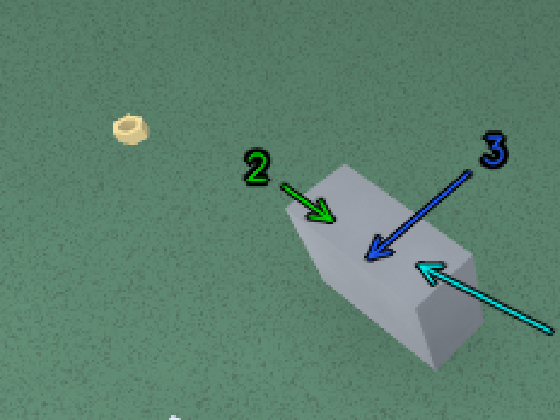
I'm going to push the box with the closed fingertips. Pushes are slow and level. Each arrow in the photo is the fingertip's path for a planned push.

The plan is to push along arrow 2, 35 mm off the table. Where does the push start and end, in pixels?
From [283, 186] to [330, 219]

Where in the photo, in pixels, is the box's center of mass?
[391, 269]

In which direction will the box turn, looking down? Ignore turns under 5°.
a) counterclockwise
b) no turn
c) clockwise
b
